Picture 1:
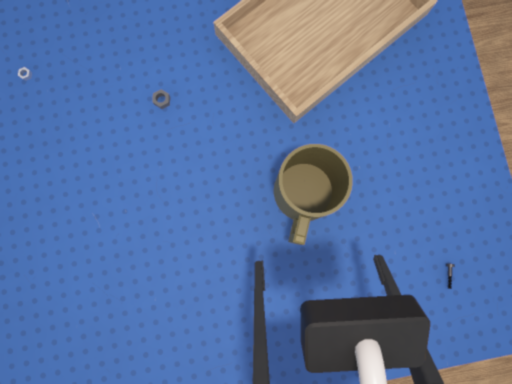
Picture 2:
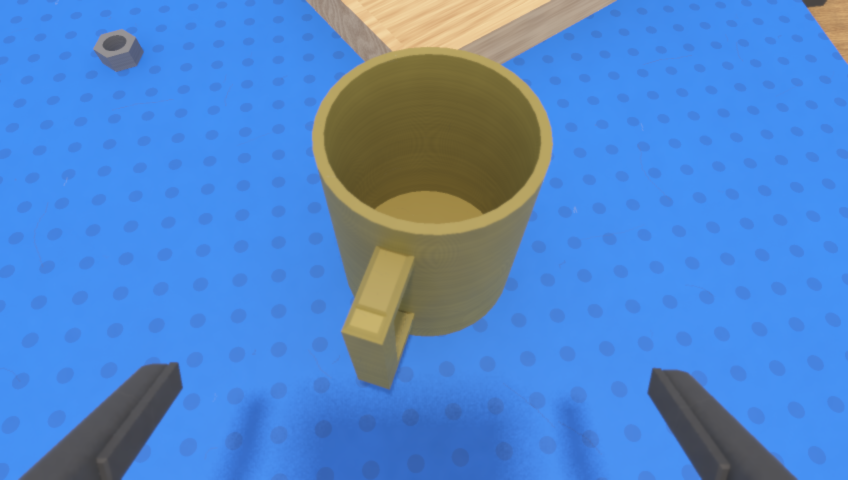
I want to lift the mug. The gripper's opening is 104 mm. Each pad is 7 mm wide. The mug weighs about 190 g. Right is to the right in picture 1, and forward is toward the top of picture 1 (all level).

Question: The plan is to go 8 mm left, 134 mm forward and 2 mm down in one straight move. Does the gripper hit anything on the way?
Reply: No.
